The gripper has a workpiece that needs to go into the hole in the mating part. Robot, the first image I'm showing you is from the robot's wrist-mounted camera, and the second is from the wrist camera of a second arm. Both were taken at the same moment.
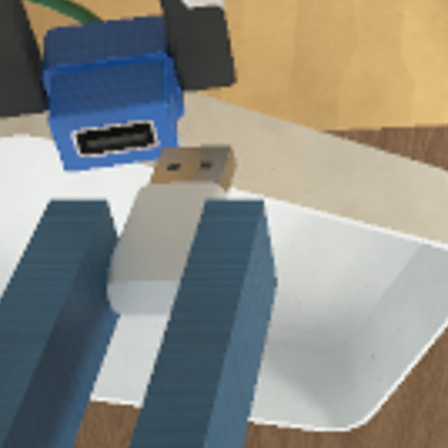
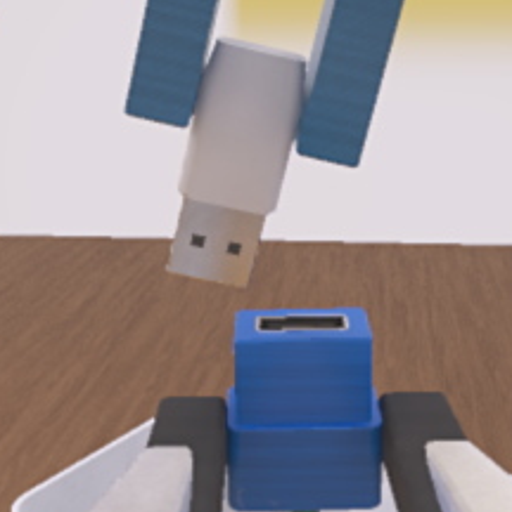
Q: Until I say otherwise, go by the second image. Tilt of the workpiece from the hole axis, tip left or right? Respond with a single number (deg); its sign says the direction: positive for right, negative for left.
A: -15
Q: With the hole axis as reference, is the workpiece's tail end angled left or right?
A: Right
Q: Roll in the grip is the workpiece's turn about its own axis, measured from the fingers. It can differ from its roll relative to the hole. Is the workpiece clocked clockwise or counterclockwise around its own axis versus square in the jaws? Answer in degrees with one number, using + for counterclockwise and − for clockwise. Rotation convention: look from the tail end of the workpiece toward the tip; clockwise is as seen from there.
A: 2
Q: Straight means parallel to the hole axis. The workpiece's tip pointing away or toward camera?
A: away
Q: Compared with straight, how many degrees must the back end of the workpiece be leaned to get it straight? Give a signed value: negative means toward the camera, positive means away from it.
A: +3°
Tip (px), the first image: x=199, y=156
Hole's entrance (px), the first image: x=115, y=138
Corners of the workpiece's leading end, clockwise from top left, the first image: x=161, y=146, x=232, y=144, x=237, y=165, x=167, y=167
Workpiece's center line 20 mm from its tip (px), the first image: x=173, y=233
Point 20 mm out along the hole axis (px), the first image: x=116, y=215
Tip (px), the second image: x=207, y=275
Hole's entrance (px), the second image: x=301, y=323
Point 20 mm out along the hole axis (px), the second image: x=300, y=191
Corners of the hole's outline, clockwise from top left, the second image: x=259, y=317, x=343, y=315, x=346, y=328, x=258, y=330
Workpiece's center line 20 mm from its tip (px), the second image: x=238, y=146
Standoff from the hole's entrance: 7.5 mm
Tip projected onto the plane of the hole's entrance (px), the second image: x=209, y=323
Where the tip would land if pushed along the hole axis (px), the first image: x=197, y=129
